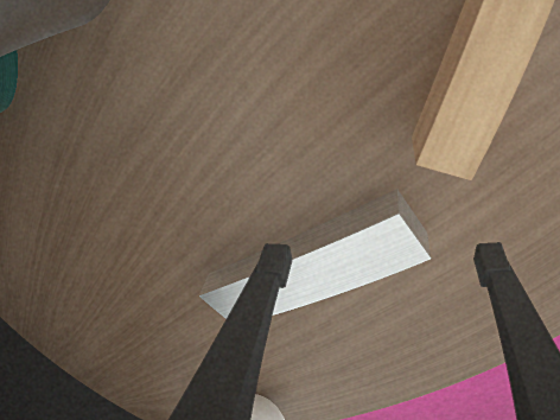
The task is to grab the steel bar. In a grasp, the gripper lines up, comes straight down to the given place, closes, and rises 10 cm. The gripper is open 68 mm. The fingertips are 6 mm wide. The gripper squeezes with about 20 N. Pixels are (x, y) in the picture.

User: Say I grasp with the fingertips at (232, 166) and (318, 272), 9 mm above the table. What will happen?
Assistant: A finger hits the steel bar on the way in.
